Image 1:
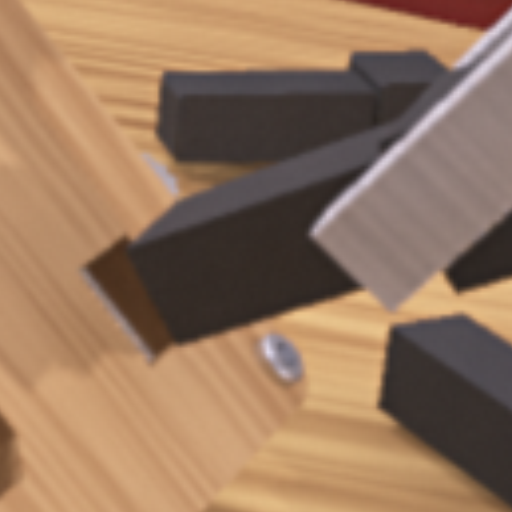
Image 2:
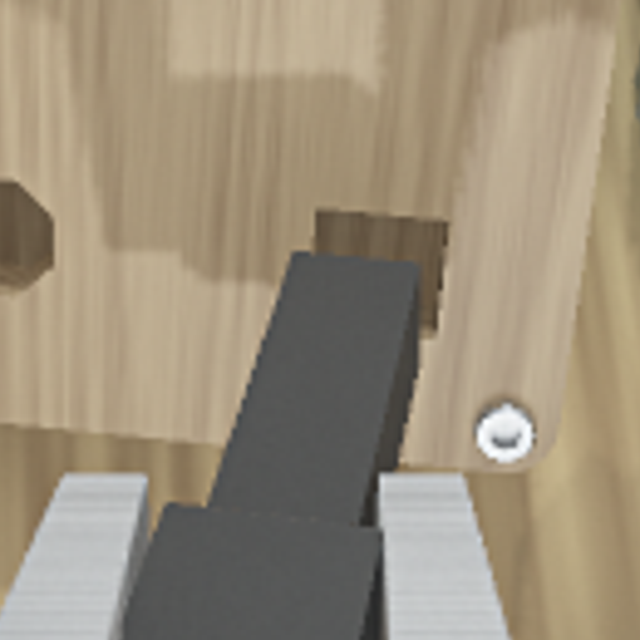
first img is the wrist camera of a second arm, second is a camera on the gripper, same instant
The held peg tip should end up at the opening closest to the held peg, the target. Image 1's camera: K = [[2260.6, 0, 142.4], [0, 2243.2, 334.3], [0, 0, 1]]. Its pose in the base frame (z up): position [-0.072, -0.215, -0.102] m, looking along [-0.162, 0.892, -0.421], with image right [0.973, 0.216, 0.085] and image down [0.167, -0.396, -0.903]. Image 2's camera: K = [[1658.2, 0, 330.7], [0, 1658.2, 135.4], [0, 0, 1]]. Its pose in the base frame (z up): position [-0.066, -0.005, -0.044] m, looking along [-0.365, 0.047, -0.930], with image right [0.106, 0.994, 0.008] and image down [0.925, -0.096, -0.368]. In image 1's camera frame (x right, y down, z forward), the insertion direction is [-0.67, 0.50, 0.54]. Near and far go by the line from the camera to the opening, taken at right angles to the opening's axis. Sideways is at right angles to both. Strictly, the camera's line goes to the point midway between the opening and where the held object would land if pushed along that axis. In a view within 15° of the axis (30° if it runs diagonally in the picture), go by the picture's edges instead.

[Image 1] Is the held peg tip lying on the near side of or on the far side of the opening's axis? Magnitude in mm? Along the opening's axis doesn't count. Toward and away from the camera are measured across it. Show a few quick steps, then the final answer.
Image 1: tip at x=171, y=274, opening at x=138, y=299
Image 2: tip at x=359, y=300, opening at x=376, y=274
Let g be the gap along the axis, d the offset away from image 1's camera, and s the offset downward in image 1
s ≈ 0.0 mm
In image 1 it looks 4.4 mm out along the axis: 0.85 g + 0.53 d = 4.4
In image 2 it looks -1.4 mm across the axis (right is positive): 1.0 d - 0.04 s = -1.4
Solving: g = 6.0 mm, d = -1.4 mm
Answer: 1.4 mm to the near side
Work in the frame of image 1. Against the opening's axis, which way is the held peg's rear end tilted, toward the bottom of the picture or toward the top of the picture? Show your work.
Tip at x=171, y=274
10 mm back along its center line: x=245, y=250
If it were straight, that would be at x=236, y=225
The difference has a component of 24.6 px toward the bottom of the picture
At about 9.58 px/mm, that's 24.6 / 9.58 = 2.6 mm
Its rear end leans asin(2.6 / 10) = 15° that way, so its tip points toward the top of the picture
Answer: down
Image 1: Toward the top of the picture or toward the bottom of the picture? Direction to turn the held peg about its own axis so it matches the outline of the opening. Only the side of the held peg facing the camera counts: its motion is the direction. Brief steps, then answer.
Across its tip, its midline runs from x=148, y=233 to x=194, y=316
Matched to the opening, that would run from x=150, y=231 to x=192, y=318
So it's rolled about 5° toward the bottom of the picture
Answer: up
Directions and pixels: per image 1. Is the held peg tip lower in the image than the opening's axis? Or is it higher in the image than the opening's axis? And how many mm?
0.0 mm
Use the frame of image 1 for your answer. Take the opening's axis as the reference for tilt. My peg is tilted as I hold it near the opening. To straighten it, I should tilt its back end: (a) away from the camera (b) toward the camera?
a
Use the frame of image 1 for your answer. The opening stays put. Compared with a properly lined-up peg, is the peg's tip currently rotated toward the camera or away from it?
The tip is rotated 7° away from the camera.
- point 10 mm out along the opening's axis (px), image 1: x=202, y=251
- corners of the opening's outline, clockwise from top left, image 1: x=75, y=271, x=126, y=233, x=198, y=325, x=151, y=368
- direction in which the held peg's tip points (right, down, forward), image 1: [-0.76, 0.24, 0.61]
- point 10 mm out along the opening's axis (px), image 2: x=373, y=320
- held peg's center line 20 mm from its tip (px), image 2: x=318, y=450
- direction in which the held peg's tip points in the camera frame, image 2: [0.19, -0.56, 0.80]
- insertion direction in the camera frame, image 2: [0.06, -0.35, 0.93]
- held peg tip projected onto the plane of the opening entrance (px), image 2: x=362, y=273
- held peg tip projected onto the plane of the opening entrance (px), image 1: x=133, y=303
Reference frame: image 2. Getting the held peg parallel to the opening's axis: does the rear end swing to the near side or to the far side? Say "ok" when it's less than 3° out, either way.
near side
